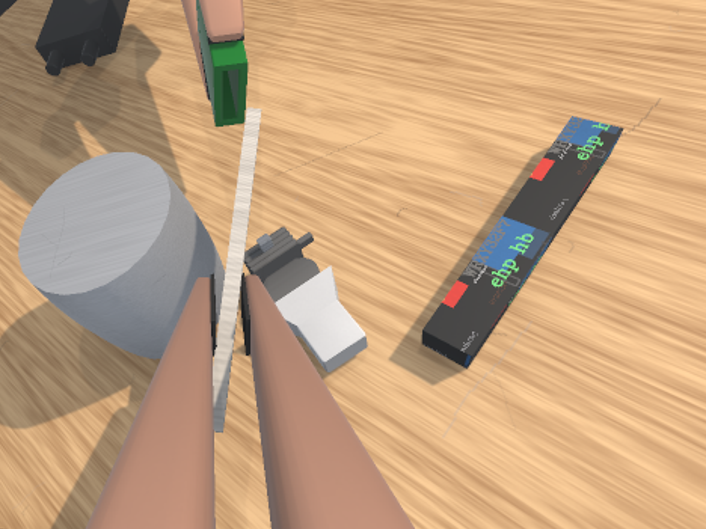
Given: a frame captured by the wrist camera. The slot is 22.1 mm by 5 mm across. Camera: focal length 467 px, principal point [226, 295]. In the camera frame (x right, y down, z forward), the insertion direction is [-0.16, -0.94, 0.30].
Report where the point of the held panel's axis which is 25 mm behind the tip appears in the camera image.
[242, 206]

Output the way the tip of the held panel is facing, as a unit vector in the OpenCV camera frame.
[0.12, -0.95, 0.29]

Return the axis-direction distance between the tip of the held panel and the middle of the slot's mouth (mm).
17.9

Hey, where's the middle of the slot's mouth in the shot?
[230, 97]

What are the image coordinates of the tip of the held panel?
[252, 131]

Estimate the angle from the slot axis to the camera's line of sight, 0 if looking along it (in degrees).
50

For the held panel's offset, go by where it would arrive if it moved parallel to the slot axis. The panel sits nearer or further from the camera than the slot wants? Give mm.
Nearer, 4.8 mm.

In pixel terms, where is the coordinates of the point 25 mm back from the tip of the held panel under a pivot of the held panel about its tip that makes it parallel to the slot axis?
[267, 205]

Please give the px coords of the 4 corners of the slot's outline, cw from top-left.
[222, 72], [239, 70], [237, 119], [222, 121]

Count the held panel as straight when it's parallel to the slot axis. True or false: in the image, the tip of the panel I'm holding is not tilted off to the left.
True

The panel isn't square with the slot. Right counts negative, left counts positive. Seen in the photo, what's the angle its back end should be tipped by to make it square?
-16°

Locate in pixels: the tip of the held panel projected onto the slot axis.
[239, 144]

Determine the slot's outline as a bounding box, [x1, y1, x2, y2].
[222, 70, 239, 121]

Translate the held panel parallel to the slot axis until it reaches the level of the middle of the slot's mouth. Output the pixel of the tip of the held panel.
[242, 83]
